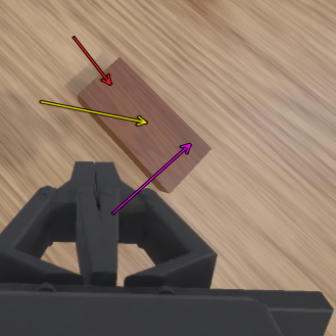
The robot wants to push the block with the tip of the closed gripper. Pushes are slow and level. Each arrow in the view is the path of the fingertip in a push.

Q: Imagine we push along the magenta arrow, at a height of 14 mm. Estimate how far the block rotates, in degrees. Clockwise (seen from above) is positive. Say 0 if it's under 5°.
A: -43
